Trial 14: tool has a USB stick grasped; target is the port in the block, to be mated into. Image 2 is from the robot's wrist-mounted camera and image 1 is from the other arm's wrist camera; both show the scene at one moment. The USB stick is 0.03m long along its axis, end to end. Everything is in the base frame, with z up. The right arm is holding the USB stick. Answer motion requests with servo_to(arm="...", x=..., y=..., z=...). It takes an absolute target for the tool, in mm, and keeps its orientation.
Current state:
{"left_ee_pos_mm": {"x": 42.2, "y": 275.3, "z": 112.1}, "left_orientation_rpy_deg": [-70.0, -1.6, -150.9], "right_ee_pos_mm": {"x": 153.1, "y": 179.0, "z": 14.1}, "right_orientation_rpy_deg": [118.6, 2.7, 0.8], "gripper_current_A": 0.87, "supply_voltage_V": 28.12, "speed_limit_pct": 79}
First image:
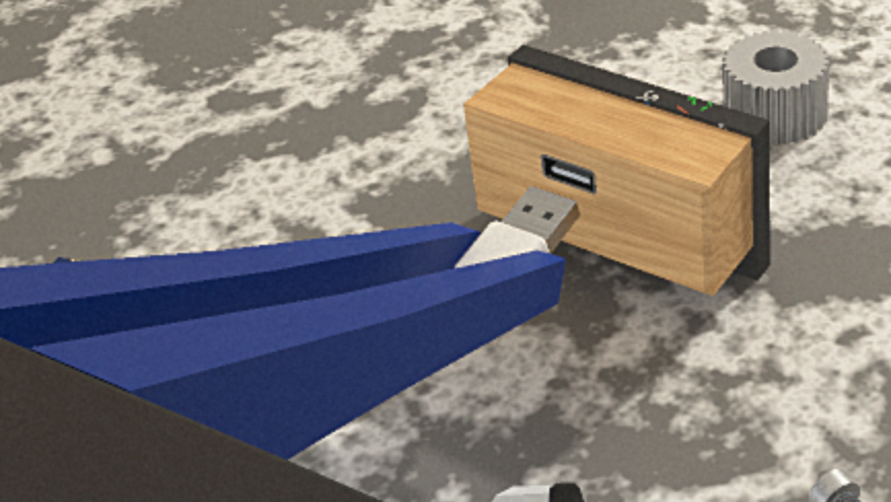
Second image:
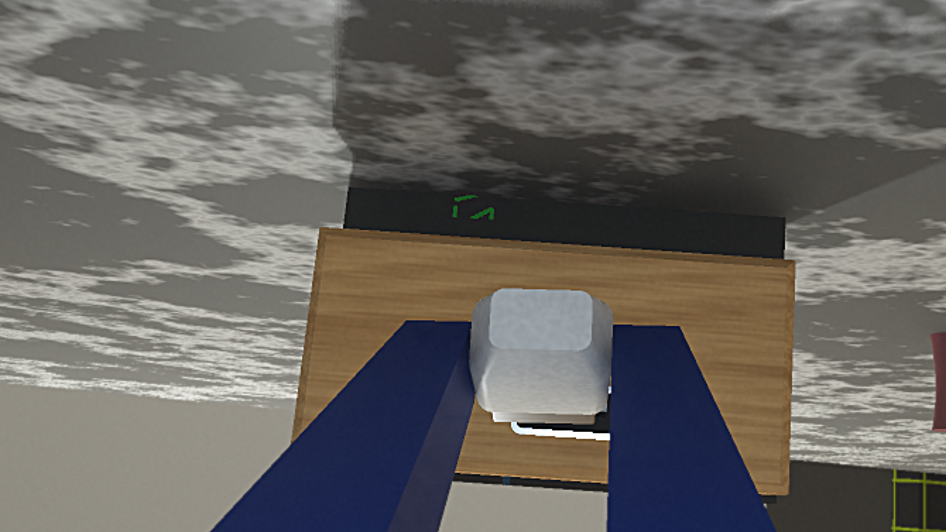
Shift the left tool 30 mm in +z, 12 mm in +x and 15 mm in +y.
servo_to(arm="left", x=54.2, y=290.3, z=142.1)
